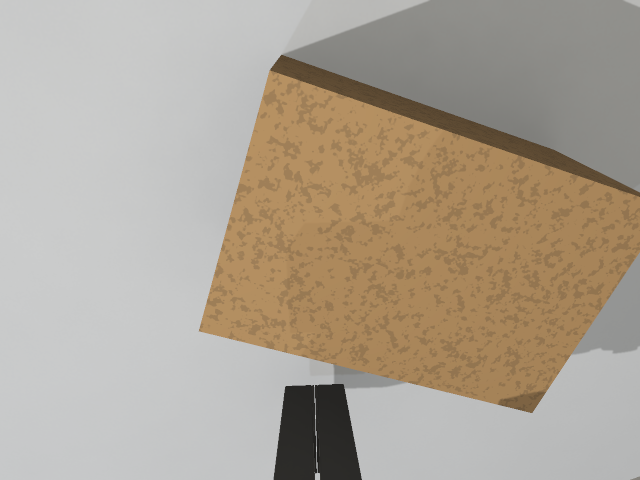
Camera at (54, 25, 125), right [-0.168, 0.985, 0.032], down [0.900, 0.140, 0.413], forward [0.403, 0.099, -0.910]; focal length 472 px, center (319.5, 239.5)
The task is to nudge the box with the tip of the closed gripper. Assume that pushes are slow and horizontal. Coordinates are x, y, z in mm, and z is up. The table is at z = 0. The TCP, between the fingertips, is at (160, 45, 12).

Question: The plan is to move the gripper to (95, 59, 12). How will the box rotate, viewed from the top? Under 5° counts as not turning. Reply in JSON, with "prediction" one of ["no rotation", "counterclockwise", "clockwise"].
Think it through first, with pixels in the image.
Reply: The push goes from (315, 405) to (410, 223).
In the image, it goes mostly up.
The center of mass is at (402, 227). Projected to the push's height, it's at (394, 211).
The push's line passes right of the center of mass.
Pushing up, right of the center of mass, turns it counterclockwise.
Answer: {"prediction": "counterclockwise"}

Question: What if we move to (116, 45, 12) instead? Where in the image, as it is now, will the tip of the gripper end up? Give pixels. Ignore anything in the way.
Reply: (341, 283)
